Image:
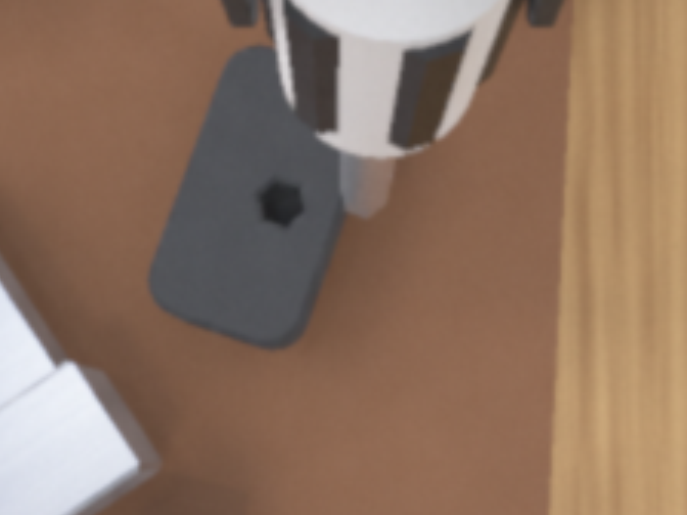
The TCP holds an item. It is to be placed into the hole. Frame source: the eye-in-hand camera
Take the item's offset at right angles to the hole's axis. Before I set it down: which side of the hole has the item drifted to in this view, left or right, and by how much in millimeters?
Right, 14 millimeters

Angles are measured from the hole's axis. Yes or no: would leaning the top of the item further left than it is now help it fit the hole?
yes
